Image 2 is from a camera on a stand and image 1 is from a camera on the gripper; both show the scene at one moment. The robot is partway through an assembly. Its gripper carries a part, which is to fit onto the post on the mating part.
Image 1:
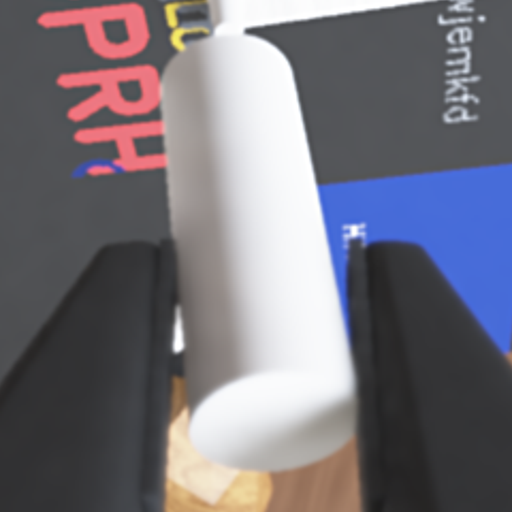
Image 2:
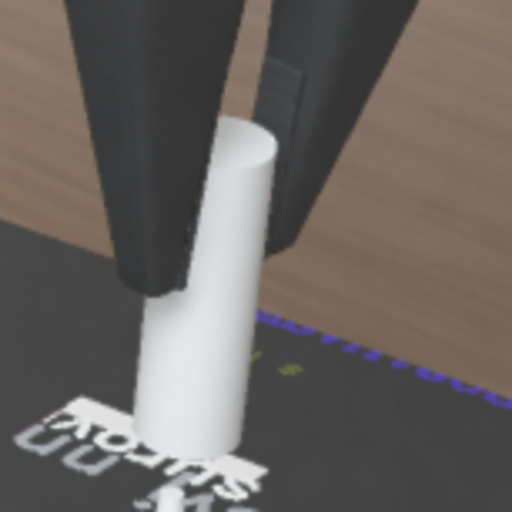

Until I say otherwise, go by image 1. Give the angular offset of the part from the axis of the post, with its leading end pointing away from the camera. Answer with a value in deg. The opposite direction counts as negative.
4.6
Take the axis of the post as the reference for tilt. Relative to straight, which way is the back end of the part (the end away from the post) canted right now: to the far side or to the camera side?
Camera side
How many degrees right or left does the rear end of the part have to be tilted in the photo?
2.8° left.
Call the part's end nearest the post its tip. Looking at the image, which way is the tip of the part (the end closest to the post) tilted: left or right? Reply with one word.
left
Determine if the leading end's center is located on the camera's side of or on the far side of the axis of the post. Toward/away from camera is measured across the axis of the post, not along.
Camera's side
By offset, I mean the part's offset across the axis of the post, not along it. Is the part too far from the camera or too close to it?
Too close to the camera, by 1 mm.
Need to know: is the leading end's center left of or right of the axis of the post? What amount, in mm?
Left, 1 mm
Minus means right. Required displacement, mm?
-1 mm
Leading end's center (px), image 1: (226, 85)
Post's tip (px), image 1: (228, 33)
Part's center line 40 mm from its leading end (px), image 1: (275, 416)
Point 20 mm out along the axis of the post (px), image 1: (239, 175)
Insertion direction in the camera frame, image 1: [-0.08, -0.76, 0.64]
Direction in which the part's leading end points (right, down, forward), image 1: [-0.13, -0.71, 0.70]
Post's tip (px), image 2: (171, 493)
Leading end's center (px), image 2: (186, 431)
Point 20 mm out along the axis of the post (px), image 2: (181, 350)
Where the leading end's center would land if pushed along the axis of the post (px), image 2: (182, 494)
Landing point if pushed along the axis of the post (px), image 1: (221, 26)
